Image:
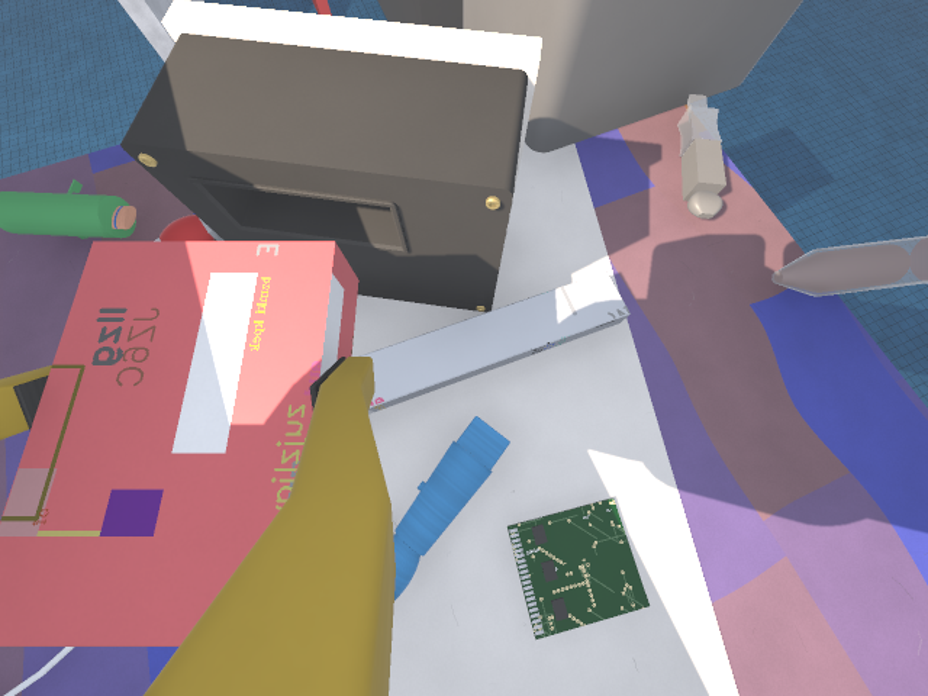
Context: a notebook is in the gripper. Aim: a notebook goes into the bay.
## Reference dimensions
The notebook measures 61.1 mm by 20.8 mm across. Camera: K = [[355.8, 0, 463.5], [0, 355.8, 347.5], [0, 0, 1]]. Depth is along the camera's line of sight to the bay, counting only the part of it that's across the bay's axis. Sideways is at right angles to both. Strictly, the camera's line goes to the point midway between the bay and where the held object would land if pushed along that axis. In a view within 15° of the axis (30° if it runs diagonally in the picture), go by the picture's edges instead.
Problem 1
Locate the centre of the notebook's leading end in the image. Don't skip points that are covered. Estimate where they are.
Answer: (239, 262)

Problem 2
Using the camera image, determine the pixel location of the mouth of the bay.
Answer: (307, 219)

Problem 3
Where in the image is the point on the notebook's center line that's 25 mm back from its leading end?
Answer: (222, 347)

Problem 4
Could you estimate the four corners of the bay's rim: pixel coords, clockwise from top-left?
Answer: (198, 185), (388, 209), (400, 249), (240, 228)

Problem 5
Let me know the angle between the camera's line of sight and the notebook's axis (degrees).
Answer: 65 deg

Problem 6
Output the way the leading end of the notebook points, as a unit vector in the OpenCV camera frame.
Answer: [0.00, -0.96, 0.28]

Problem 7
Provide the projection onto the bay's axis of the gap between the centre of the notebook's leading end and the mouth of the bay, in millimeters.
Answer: 28 mm

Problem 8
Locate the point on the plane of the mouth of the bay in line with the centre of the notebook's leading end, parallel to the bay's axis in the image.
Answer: (269, 180)

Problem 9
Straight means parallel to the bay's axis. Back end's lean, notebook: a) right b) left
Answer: a

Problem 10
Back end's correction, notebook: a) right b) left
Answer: b

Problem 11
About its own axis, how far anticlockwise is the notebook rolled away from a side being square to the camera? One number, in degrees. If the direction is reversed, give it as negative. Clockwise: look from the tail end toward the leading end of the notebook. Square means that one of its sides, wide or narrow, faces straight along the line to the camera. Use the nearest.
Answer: 35

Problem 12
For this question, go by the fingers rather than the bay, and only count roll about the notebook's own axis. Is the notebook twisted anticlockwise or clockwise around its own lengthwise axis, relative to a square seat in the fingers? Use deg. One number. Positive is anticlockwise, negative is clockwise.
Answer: 0

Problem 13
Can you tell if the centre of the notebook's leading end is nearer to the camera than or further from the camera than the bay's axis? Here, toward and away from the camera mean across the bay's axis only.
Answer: nearer

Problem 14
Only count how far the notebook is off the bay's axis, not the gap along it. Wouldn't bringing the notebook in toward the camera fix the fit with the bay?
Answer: No

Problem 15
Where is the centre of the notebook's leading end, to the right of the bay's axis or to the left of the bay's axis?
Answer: left

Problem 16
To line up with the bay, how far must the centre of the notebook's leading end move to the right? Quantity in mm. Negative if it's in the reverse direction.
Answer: 13

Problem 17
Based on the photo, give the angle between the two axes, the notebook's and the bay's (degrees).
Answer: 8 deg
